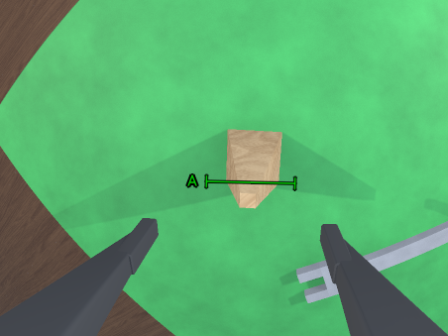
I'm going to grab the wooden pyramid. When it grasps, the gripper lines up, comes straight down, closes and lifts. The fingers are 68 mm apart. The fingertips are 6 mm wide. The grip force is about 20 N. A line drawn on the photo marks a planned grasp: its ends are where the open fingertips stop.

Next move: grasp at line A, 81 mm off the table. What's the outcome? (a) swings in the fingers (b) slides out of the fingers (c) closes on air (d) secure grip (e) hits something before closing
d
